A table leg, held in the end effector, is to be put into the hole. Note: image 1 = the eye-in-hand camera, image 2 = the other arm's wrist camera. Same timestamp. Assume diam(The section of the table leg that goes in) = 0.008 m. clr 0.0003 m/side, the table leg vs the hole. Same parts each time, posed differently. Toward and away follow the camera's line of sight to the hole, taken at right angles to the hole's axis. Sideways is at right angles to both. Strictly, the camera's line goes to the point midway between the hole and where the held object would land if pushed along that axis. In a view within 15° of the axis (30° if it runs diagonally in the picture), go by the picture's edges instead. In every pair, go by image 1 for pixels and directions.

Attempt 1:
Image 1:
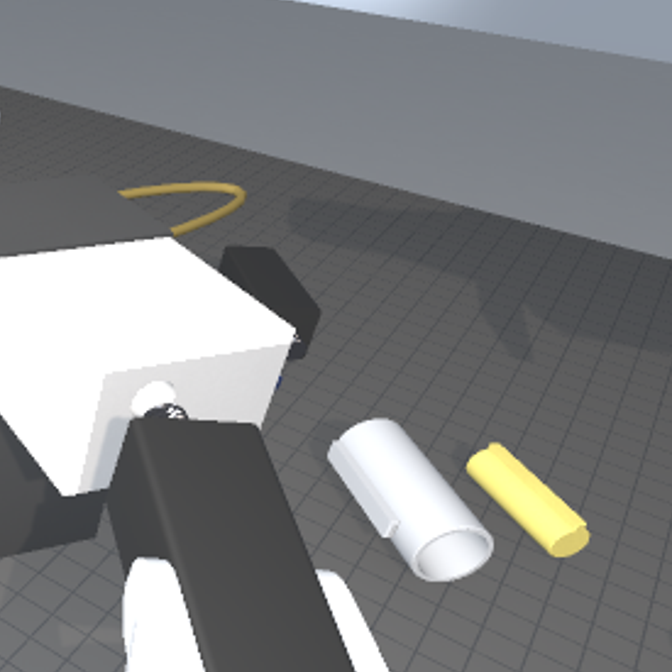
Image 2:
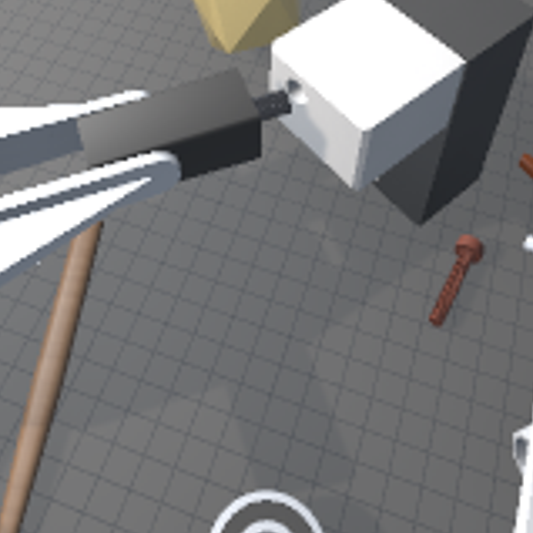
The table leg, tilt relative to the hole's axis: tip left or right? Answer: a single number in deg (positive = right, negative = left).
+17
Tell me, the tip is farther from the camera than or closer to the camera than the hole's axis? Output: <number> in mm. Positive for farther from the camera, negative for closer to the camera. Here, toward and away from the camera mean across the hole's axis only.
+1
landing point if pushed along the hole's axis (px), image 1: [152, 408]

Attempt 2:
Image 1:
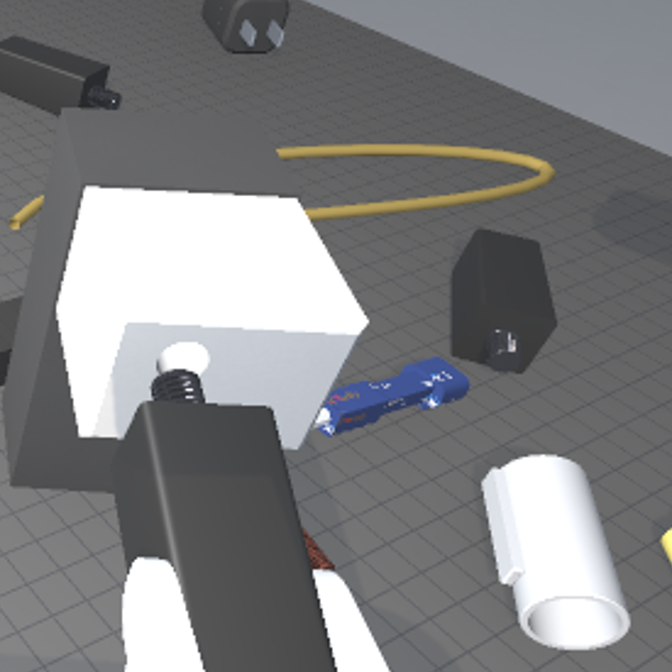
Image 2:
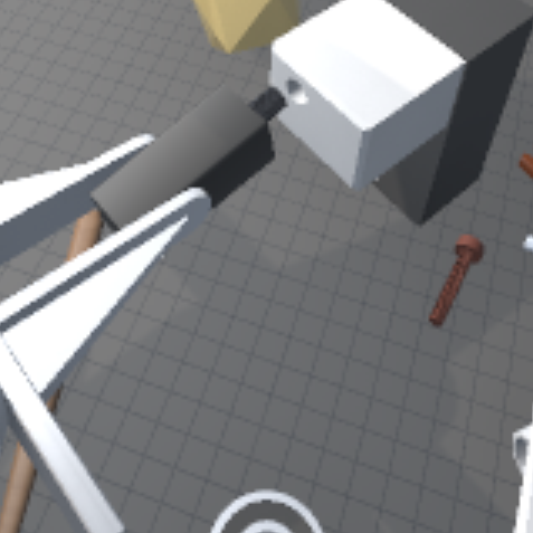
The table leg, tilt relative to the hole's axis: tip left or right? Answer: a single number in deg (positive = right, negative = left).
+4
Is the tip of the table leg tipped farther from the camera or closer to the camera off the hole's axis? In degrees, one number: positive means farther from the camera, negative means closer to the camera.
-10
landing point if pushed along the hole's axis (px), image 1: [169, 363]

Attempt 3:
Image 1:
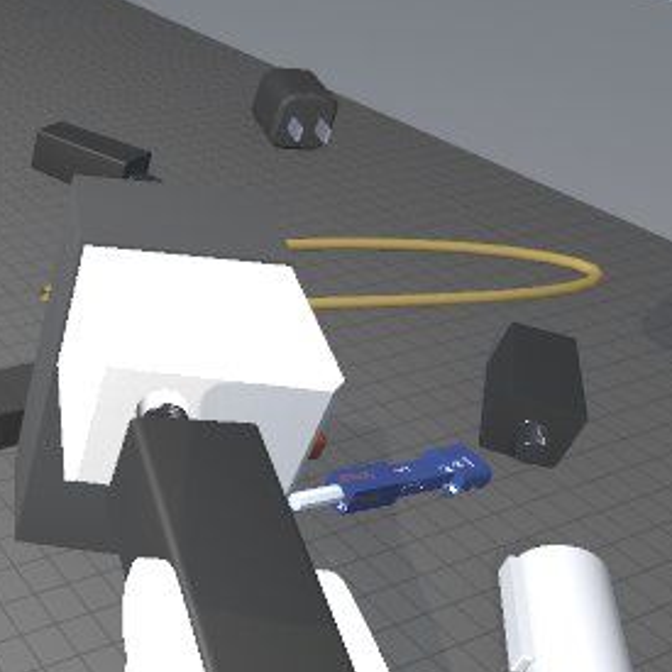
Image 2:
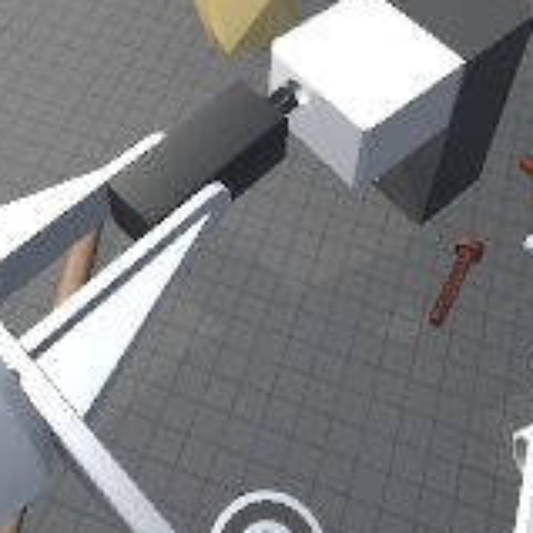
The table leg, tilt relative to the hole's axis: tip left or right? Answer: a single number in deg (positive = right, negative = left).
-4
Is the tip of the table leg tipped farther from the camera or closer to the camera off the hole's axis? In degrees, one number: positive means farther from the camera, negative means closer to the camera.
-4
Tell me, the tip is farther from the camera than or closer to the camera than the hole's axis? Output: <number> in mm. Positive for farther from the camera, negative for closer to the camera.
0
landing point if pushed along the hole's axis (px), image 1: [161, 410]

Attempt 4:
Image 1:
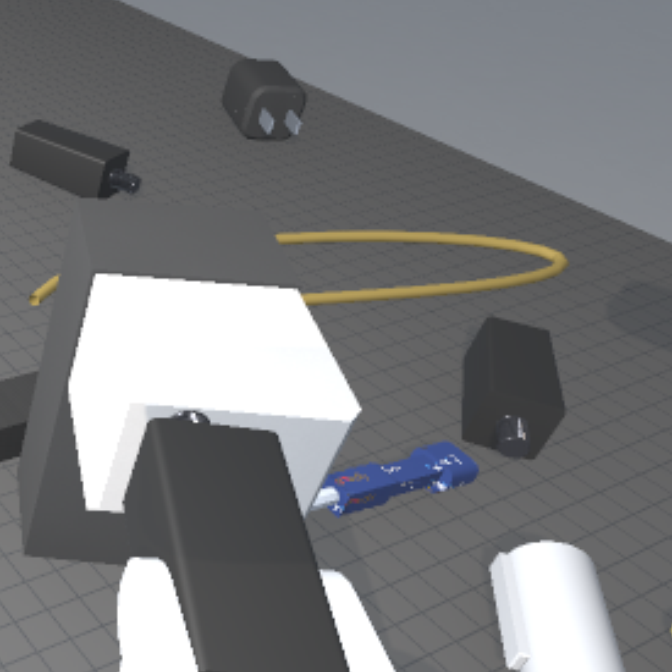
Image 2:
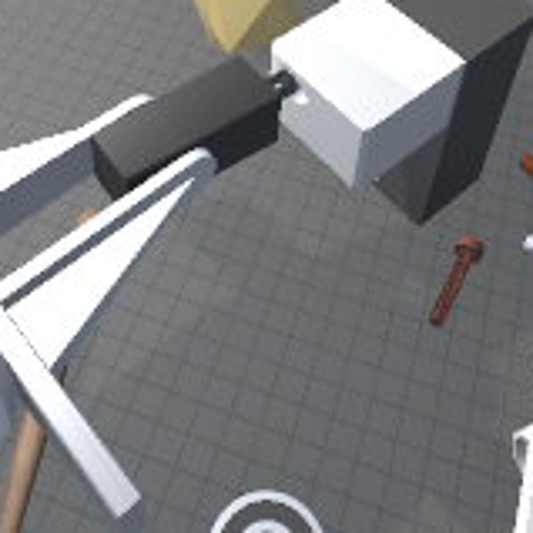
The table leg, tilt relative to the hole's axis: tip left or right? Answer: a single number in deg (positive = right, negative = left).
+2
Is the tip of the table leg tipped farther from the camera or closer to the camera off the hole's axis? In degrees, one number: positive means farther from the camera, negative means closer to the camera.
+2
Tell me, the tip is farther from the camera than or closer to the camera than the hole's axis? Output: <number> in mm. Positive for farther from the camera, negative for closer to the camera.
-5
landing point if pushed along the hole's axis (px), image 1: [184, 420]

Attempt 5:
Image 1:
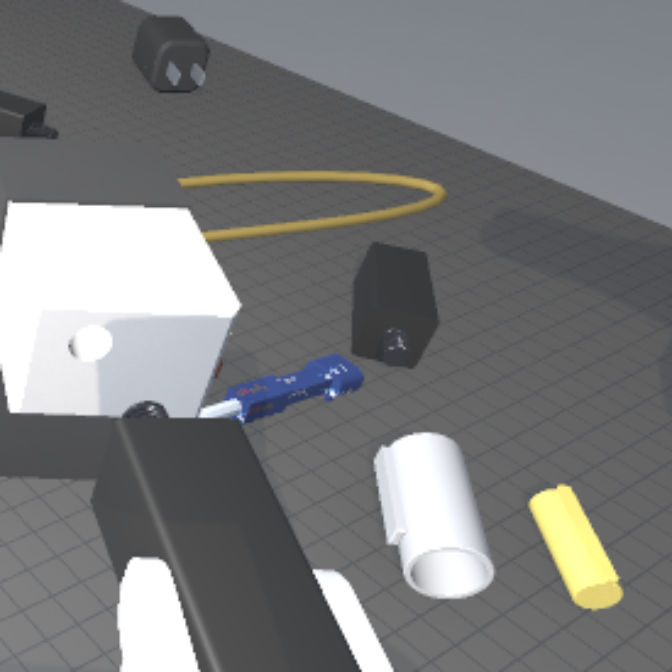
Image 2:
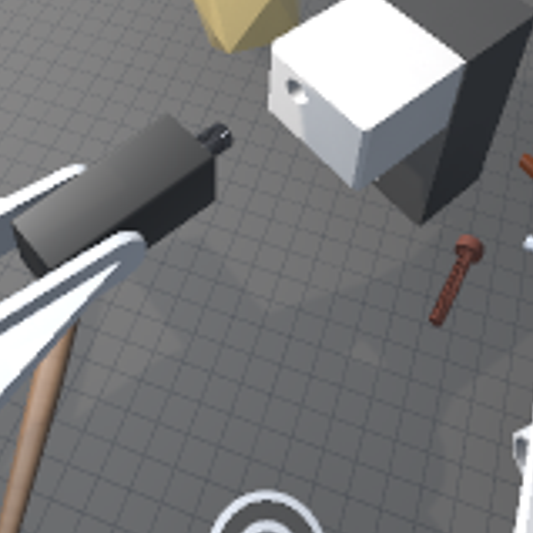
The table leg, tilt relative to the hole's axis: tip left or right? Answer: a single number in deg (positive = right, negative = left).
-2
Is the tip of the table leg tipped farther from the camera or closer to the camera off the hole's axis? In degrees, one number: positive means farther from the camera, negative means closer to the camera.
-1
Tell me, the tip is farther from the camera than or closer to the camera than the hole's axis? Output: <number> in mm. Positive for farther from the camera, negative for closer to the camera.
-4
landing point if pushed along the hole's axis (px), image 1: [109, 320]

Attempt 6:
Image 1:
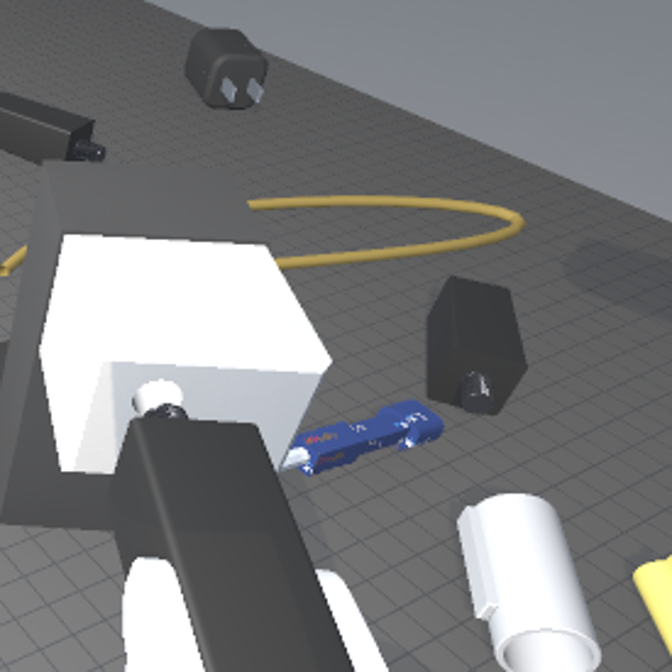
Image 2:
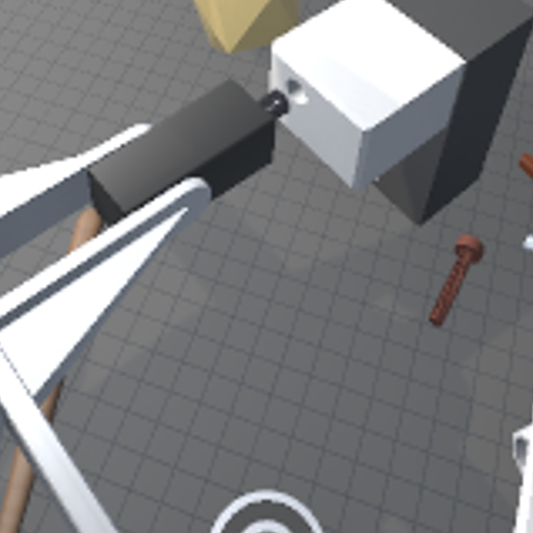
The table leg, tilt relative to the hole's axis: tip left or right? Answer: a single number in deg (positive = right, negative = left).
0
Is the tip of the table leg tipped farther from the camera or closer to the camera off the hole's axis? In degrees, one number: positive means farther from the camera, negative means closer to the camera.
0
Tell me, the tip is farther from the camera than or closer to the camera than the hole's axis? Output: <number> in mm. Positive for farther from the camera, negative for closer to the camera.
0
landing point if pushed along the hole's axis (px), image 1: [157, 399]
